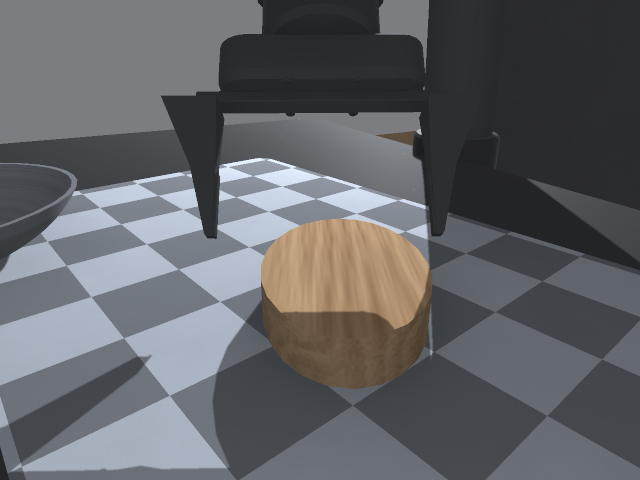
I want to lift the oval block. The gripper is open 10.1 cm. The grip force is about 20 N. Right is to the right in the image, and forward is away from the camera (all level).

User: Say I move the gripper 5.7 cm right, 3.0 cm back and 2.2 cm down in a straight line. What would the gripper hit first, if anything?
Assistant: The oval block
